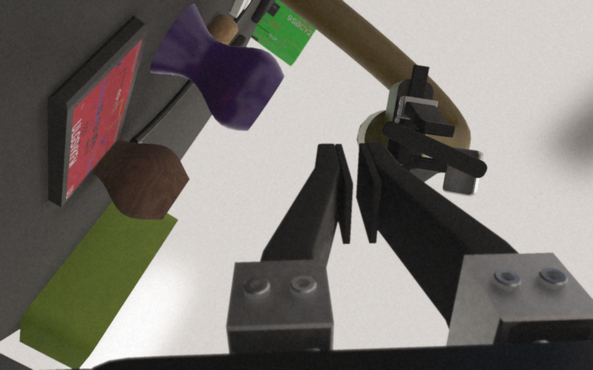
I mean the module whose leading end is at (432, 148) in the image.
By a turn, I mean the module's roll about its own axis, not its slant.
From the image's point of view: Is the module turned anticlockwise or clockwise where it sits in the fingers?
Clockwise
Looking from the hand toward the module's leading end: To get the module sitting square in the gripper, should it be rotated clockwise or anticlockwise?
Clockwise
